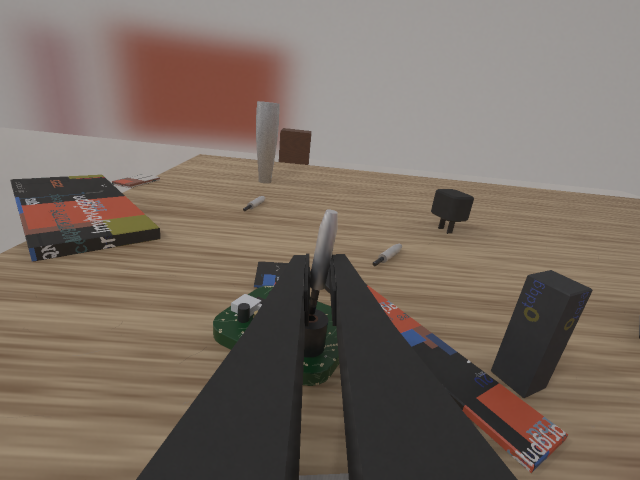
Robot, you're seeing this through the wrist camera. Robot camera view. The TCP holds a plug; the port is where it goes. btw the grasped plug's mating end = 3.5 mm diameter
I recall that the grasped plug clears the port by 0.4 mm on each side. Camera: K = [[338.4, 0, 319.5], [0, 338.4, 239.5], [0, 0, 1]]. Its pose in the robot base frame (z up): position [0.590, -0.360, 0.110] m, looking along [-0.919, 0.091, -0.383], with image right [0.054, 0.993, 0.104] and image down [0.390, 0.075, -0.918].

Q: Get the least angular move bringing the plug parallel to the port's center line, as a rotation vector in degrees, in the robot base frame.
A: [5, 1, 0]

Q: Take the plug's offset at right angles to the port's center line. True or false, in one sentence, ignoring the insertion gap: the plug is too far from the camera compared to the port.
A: True, it is too far from the camera.

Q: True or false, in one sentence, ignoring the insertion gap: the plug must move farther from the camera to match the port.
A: False, it must not move farther from the camera.

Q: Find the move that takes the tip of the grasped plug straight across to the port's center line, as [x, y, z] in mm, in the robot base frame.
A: [3.5, -0.1, 0.0]

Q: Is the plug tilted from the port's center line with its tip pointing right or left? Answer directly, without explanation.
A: Left
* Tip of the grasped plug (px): (311, 313)
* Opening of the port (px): (311, 318)
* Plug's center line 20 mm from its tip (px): (319, 273)
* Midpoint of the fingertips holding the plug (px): (319, 268)
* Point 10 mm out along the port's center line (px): (313, 298)
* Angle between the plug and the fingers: 90 deg

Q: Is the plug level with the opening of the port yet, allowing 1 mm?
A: Yes
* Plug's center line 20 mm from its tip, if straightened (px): (315, 273)
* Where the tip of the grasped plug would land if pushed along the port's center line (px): (310, 313)
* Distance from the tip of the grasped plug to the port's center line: 0.0035 m
